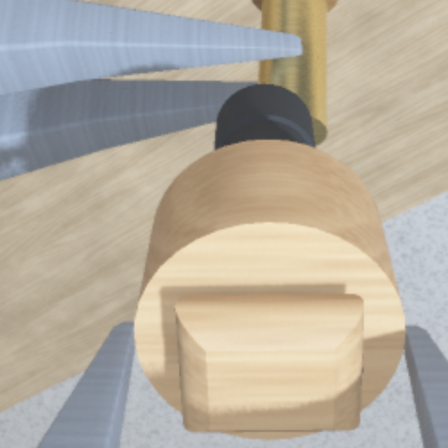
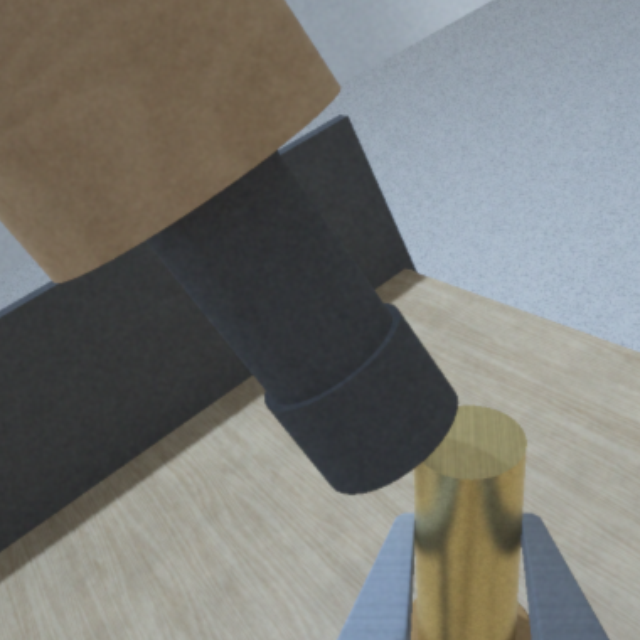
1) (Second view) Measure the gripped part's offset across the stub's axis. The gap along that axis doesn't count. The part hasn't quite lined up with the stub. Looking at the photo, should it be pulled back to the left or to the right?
It should be pulled back to the right.
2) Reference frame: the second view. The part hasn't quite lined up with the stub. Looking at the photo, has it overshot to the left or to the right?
It has overshot to the left.
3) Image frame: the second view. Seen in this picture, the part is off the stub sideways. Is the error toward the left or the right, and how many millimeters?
Toward the left, 12.2 mm
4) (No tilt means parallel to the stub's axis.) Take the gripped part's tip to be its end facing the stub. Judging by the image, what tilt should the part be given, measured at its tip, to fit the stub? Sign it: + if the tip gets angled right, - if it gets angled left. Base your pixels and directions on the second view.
-31°
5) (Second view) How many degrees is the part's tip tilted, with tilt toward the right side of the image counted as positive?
31°
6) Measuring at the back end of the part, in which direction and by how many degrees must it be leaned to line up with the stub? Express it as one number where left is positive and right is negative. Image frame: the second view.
-31°
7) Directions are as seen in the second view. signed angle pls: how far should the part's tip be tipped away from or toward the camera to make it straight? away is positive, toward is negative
+5°
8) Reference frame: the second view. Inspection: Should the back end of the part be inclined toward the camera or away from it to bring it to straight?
The back end should be inclined 5° toward the camera.
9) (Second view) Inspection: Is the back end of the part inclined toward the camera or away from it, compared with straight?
The back end is inclined 5° away from the camera.
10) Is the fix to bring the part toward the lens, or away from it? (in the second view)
Away from the lens, 6.3 mm.
